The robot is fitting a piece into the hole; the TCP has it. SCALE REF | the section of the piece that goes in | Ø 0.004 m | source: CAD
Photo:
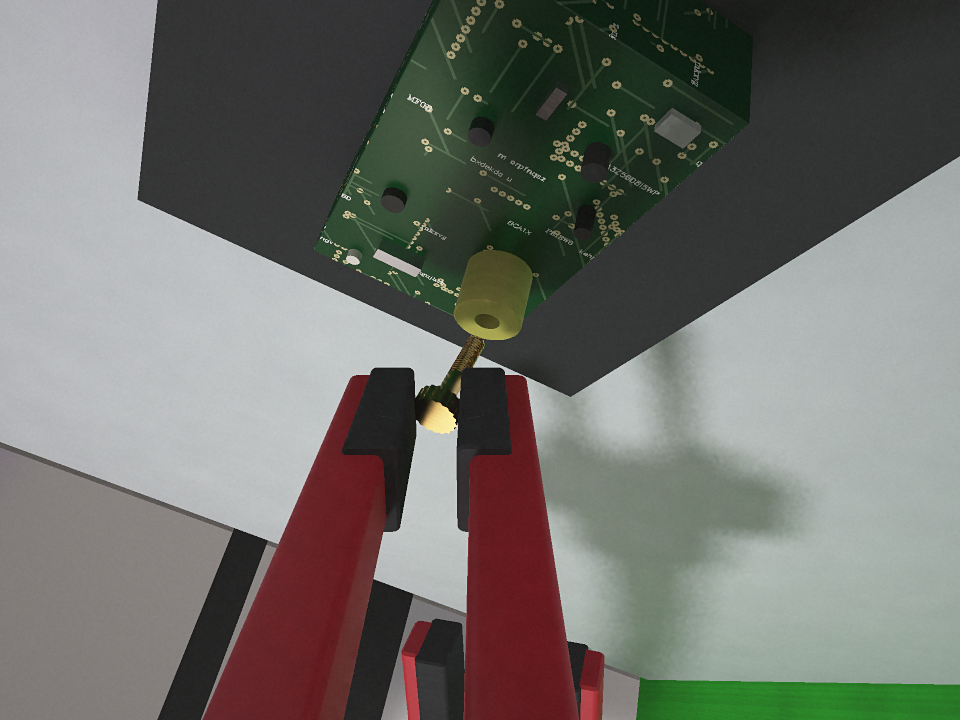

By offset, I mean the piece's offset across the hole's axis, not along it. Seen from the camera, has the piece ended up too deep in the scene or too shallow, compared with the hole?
Too shallow

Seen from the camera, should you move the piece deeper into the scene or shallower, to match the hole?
Deeper

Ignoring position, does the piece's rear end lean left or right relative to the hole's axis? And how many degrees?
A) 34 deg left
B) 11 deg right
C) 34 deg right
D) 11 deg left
D

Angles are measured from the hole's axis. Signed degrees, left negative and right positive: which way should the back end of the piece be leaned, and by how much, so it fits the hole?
+11°

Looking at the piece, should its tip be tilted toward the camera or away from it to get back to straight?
toward

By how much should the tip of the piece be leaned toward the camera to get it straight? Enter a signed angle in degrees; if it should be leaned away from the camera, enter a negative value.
12°
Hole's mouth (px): (487, 321)
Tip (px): (476, 342)
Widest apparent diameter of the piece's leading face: 19 px
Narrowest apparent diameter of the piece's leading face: 13 px
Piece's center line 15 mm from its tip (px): (448, 390)
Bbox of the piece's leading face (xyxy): [467, 334, 485, 349]
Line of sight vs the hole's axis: 57 deg
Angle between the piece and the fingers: 32 deg
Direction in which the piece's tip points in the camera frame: [0.37, -0.66, 0.65]
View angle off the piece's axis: 48 deg
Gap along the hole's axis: 0.6 cm
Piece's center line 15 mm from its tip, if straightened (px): (460, 403)
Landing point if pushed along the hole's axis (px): (482, 317)
